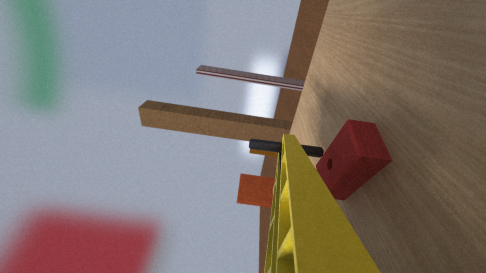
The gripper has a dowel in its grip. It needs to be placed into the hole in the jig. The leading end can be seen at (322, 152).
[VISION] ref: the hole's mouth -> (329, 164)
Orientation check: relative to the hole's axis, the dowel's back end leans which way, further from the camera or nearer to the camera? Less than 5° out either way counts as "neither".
neither
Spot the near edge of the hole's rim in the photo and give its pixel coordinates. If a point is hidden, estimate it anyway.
(332, 164)
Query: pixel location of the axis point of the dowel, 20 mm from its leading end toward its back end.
(292, 148)
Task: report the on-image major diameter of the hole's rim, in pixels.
11
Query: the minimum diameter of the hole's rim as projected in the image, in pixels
5
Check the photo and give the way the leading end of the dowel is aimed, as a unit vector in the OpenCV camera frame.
[0.99, 0.12, 0.01]
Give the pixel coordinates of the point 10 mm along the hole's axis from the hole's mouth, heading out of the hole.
(314, 162)
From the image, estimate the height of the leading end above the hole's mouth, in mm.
4.9
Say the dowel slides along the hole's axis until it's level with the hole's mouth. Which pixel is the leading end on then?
(329, 153)
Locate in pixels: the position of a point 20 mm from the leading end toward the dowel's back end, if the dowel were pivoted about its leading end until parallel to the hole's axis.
(292, 148)
